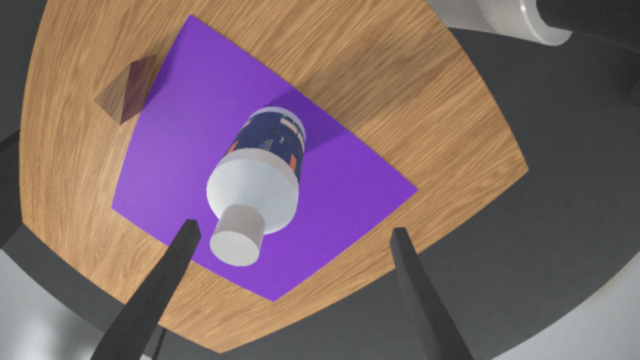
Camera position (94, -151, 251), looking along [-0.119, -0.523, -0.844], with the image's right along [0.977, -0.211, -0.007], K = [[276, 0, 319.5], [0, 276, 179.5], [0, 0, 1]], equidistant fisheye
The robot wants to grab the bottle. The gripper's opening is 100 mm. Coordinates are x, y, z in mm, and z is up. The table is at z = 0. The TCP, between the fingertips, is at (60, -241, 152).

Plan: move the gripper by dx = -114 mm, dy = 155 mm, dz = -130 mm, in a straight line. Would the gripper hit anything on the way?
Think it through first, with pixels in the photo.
Path of the gripper's tip: (292, 234) to (144, 10)
Height above the table: 152 mm to 22 mm
Nothing is in the way.
Answer: No.
